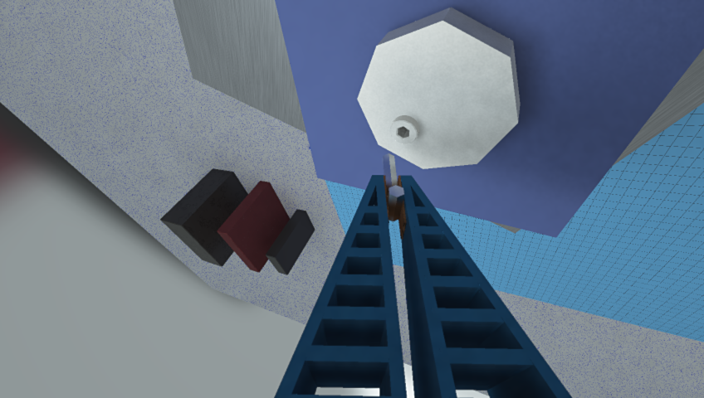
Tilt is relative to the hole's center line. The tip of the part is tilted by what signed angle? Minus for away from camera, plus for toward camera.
-8°
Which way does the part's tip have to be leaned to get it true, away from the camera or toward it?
Toward
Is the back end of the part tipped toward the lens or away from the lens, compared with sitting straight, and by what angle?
Toward the lens, 8°
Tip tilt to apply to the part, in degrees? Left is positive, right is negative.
-20°
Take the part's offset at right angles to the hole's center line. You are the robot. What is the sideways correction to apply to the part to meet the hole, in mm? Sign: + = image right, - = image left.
+1 mm
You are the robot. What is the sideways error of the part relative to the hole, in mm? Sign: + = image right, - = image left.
-1 mm
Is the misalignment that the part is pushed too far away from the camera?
Yes
